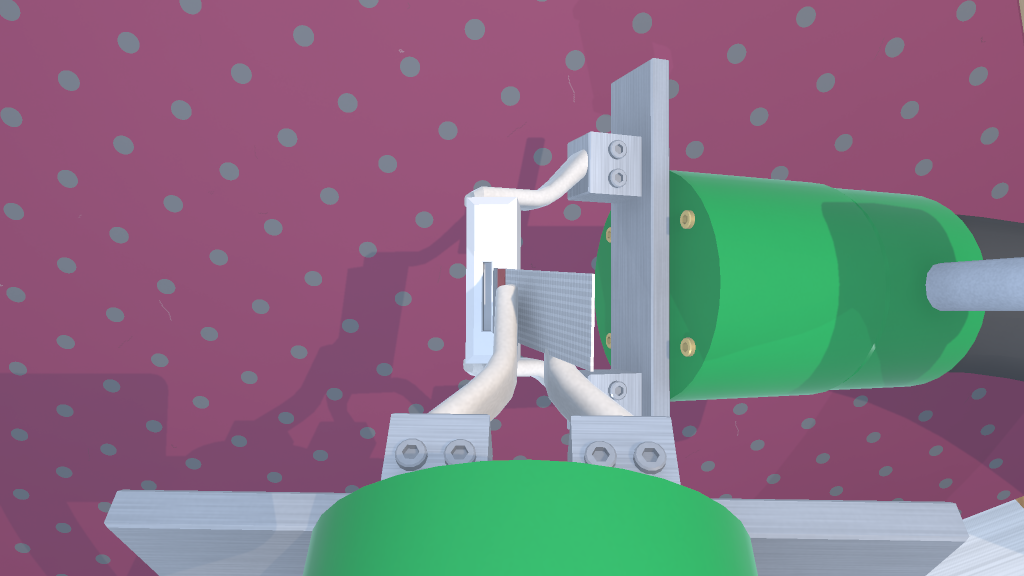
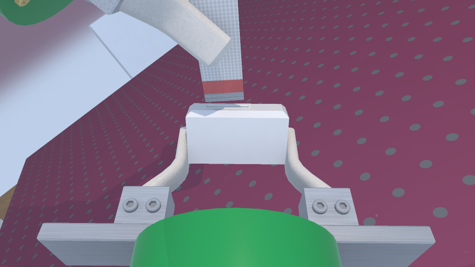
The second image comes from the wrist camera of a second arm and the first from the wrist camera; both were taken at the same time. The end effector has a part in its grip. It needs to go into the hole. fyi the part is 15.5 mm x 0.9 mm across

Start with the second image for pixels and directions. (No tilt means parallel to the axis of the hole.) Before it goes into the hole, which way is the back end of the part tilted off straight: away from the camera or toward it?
The back end is tilted 19.8° toward the camera.
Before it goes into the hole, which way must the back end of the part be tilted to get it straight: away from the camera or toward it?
The back end must be tilted 19.8° away from the camera.
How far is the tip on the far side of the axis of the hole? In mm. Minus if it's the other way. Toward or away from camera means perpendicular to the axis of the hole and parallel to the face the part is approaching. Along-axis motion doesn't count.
-2.2
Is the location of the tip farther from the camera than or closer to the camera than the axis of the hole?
Closer
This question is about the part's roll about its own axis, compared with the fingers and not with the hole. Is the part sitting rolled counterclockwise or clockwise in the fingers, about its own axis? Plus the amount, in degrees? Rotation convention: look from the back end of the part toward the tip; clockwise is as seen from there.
Clockwise, 0.4°
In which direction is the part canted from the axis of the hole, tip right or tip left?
Right
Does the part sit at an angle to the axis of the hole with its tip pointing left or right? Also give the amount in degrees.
Right, 4.8°
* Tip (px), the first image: [494, 300]
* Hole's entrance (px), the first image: [486, 296]
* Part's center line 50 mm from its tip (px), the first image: [571, 317]
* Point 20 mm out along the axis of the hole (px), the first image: [478, 294]
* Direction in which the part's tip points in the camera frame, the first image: [-0.29, -0.04, 0.96]
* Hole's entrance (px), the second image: [227, 106]
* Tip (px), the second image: [224, 100]
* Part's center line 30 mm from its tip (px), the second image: [216, 31]
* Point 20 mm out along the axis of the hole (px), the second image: [227, 57]
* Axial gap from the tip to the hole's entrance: 3.3 mm
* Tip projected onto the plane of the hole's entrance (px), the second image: [224, 107]
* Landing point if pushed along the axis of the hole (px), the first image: [495, 300]
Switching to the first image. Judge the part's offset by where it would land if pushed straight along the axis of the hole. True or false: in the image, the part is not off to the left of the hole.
True
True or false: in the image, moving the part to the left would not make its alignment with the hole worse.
True
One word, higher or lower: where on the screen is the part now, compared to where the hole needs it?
lower
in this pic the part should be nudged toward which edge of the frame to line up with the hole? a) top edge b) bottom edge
a
